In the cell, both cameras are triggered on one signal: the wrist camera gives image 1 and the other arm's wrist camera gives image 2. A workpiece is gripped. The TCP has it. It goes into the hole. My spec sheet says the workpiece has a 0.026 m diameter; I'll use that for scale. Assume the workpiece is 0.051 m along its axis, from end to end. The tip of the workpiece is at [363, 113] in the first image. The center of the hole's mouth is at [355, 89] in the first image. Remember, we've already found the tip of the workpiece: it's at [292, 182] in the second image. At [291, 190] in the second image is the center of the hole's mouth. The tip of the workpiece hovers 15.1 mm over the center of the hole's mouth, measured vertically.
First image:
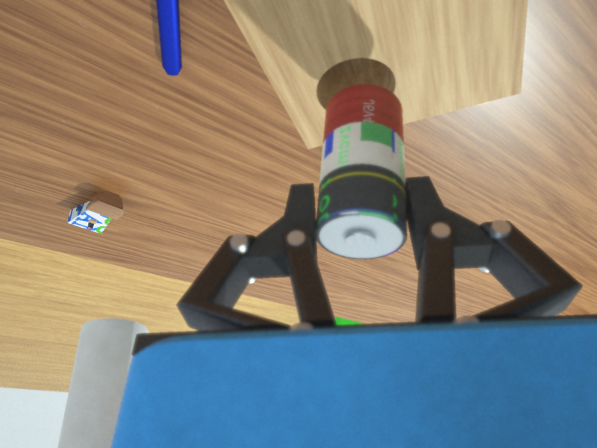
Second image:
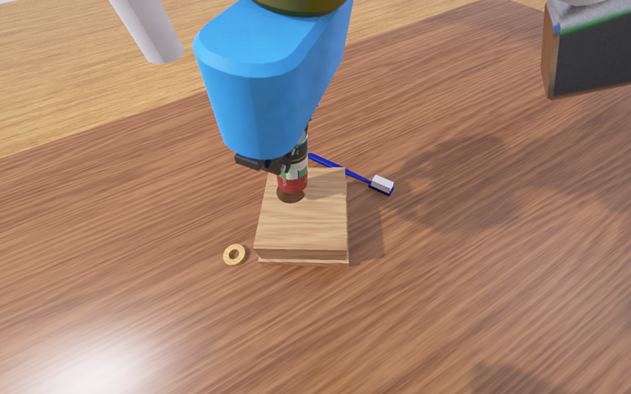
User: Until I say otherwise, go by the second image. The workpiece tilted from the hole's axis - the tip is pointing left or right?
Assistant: left

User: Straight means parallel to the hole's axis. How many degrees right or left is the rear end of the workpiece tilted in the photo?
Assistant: 7° right.

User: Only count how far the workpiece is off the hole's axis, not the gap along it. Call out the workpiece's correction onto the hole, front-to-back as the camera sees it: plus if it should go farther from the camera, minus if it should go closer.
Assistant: +3.1 mm

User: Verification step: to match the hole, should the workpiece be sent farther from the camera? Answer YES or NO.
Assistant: YES

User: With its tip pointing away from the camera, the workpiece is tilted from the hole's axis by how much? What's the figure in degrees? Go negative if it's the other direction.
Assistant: -4

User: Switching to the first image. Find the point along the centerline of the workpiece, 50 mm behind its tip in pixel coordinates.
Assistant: [360, 238]

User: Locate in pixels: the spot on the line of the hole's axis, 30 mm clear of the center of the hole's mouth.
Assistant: [364, 155]

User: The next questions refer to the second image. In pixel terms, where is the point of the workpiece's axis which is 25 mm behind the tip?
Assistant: [291, 161]

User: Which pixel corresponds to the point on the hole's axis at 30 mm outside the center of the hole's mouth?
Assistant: [285, 169]

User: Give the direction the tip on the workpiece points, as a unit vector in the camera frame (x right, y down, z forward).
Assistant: [-0.05, 0.62, 0.78]

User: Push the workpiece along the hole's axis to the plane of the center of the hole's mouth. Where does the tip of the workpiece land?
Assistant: [295, 192]

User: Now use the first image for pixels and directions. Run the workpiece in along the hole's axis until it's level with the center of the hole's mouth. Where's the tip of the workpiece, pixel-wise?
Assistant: [359, 81]
